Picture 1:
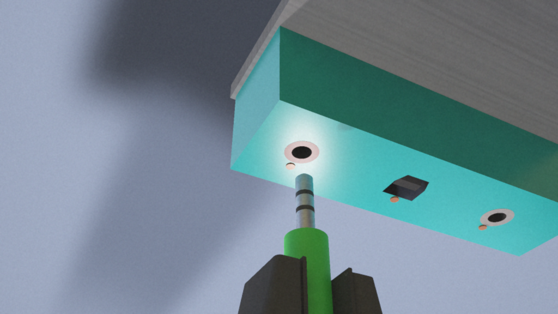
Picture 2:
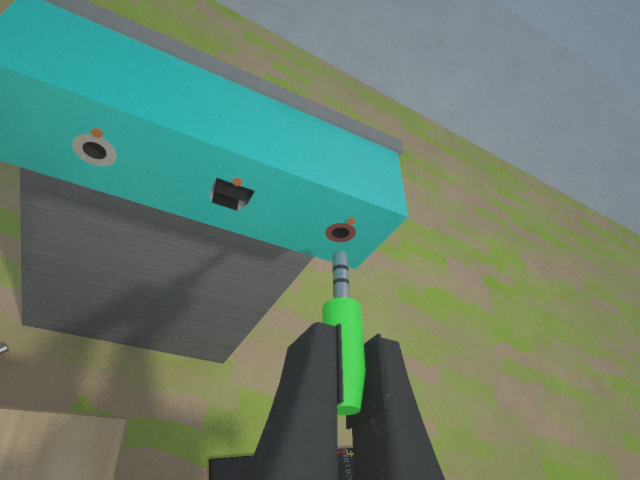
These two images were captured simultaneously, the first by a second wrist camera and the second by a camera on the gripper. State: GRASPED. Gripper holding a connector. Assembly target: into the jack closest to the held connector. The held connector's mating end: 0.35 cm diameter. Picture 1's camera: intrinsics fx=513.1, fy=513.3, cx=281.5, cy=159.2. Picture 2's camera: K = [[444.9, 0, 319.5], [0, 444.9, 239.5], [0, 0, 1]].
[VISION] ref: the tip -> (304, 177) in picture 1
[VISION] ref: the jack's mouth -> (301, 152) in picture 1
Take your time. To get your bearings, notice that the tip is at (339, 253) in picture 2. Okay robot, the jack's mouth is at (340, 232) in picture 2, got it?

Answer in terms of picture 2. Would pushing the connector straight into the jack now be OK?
Yes. It's lined up and straight, so slide it straight in.
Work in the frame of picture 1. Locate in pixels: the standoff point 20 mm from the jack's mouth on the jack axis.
(304, 237)
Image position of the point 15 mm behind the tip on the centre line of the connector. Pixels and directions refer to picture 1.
(306, 243)
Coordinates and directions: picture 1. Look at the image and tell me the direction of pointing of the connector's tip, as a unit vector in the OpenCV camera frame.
[0.00, -0.78, 0.63]
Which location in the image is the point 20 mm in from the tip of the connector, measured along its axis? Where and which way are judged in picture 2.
(342, 334)
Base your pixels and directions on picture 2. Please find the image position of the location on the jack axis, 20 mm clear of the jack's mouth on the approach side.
(343, 306)
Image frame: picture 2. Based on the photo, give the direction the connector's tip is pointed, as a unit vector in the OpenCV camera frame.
[0.00, -0.78, 0.62]
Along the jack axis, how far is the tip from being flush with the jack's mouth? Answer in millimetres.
6.3 mm
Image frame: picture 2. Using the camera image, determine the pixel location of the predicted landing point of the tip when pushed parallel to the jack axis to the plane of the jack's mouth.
(339, 232)
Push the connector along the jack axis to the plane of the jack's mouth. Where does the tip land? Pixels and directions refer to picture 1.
(303, 152)
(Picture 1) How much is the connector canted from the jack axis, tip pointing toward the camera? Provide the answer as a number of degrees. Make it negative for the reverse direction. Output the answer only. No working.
-0.1
